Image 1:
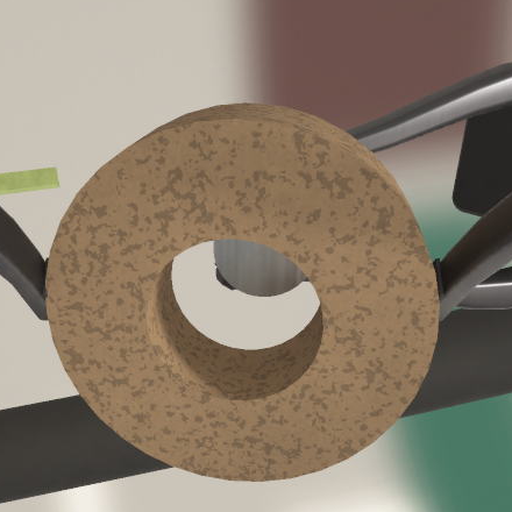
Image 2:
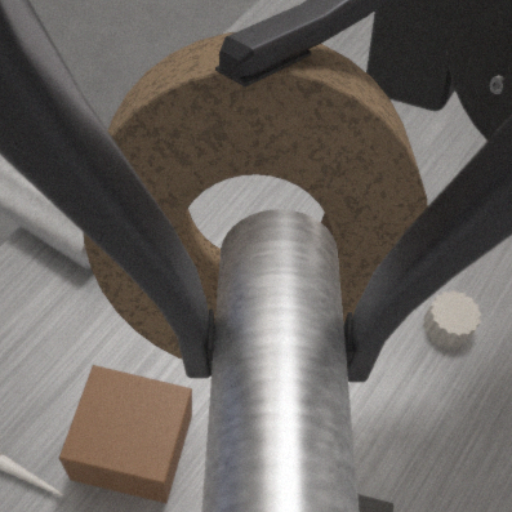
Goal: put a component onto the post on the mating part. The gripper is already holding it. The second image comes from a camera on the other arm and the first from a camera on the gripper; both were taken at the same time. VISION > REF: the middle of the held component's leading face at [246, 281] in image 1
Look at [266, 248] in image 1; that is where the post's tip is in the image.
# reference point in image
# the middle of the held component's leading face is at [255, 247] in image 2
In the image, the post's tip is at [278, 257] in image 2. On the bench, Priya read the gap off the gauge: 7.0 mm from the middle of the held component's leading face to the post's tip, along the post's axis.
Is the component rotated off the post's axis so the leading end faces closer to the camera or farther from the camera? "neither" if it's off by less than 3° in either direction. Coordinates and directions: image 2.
closer
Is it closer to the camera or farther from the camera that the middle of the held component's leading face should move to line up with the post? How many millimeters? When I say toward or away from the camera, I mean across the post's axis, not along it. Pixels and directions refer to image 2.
4 mm closer
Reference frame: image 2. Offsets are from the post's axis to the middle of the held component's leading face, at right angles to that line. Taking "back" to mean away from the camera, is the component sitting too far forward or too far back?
too far back
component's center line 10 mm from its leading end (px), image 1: [239, 302]
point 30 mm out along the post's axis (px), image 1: [278, 312]
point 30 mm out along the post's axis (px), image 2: [278, 156]
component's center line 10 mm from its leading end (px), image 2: [256, 220]
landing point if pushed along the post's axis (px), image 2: [254, 274]
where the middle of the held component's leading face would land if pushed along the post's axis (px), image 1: [245, 268]
